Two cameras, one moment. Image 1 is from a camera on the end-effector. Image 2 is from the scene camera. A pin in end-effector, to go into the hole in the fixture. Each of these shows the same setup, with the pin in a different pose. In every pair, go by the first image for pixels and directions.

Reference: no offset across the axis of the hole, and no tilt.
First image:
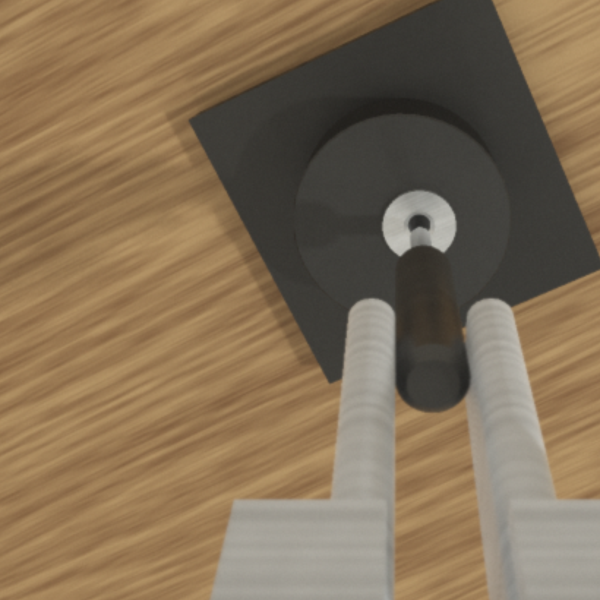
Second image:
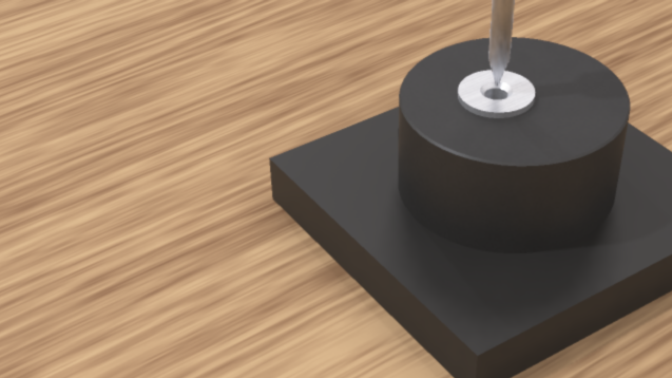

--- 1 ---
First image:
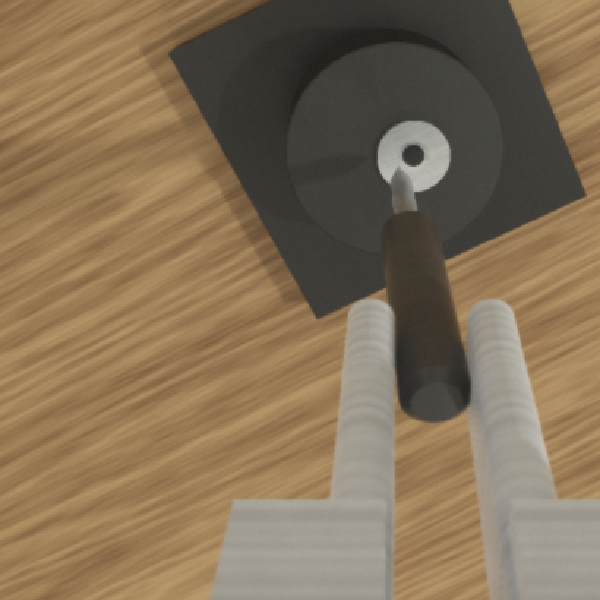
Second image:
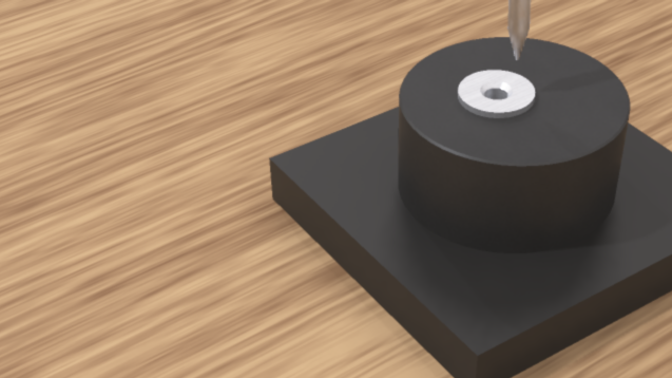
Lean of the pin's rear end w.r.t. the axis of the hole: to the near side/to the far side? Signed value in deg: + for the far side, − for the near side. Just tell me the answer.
9

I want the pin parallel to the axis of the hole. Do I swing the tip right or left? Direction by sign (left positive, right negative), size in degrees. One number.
4

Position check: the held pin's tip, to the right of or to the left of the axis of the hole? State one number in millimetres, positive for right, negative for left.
-4.9

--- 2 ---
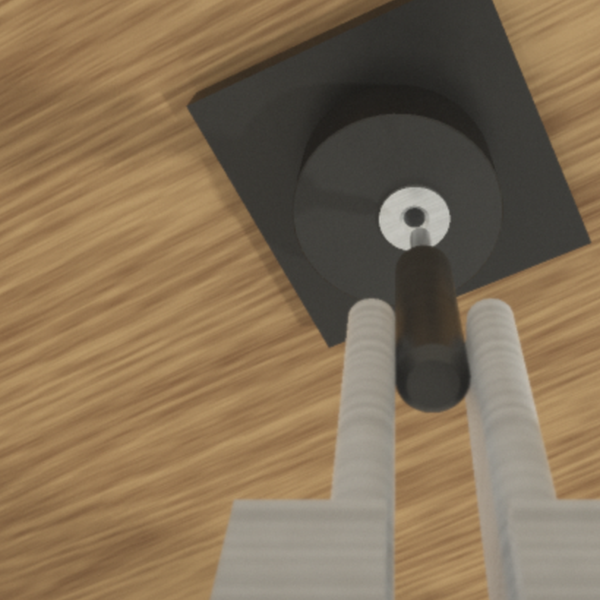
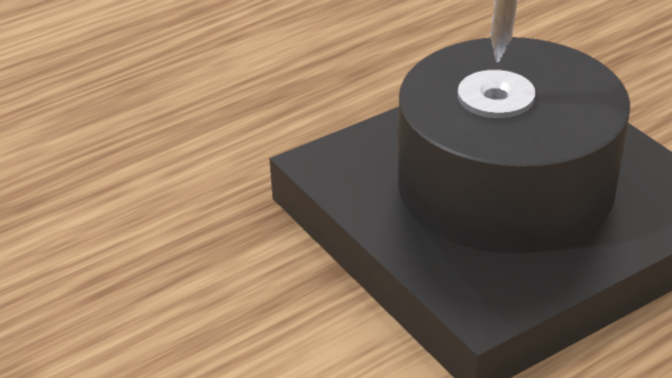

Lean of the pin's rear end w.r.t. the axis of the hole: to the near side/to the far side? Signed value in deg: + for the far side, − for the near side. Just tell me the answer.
-9

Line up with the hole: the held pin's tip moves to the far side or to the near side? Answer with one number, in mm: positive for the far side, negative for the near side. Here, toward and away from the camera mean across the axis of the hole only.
2.2

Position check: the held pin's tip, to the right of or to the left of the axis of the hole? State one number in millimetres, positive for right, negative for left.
1.2

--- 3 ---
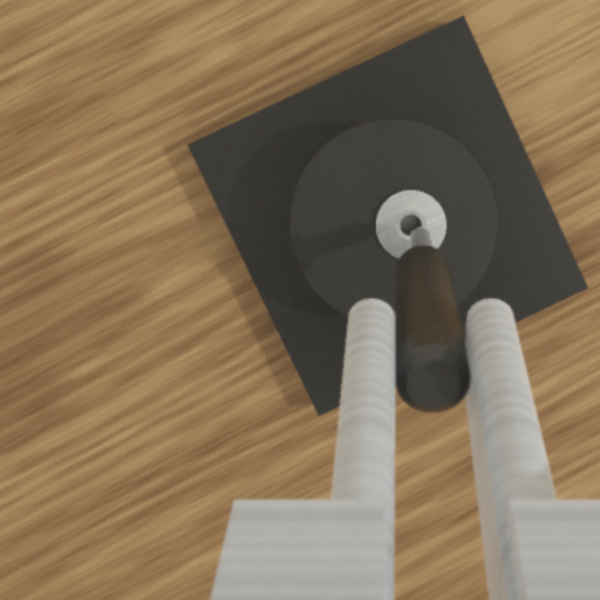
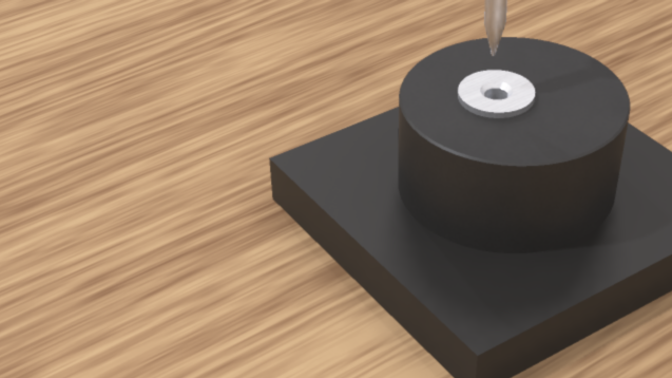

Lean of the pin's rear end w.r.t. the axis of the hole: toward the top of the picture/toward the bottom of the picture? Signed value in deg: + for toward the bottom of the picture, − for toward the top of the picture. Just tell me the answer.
13

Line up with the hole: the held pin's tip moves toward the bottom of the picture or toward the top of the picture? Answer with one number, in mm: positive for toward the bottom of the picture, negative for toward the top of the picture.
0.0

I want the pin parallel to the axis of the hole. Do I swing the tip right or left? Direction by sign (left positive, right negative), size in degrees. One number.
2

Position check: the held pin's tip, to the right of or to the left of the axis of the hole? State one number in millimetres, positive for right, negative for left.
1.6
